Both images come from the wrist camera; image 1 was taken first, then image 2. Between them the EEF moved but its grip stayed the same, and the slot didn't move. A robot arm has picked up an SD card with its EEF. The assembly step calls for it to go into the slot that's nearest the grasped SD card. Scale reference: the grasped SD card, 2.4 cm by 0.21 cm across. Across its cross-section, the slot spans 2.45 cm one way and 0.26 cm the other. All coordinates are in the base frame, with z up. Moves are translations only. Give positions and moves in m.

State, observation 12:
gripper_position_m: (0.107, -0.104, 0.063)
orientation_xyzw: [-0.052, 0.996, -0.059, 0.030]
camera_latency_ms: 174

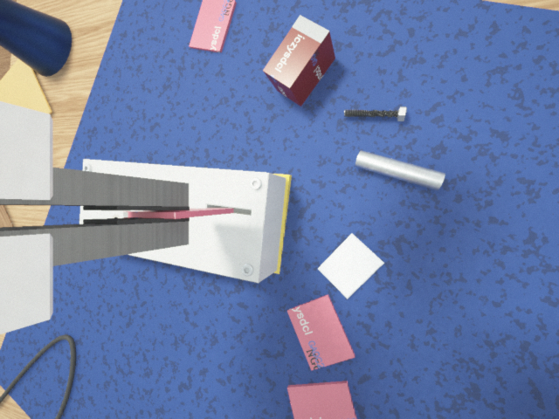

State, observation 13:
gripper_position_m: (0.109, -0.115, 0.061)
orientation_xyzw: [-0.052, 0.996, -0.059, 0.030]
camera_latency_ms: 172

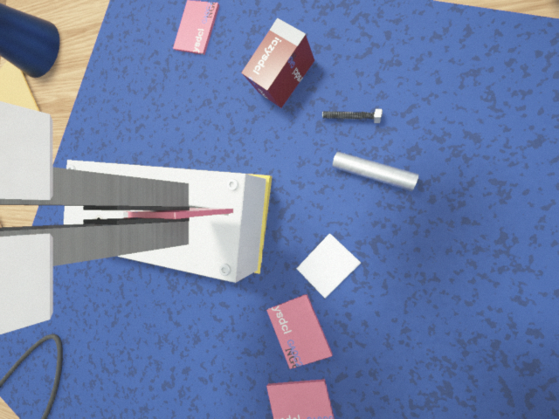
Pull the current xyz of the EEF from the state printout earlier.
(0.109, -0.115, 0.061)
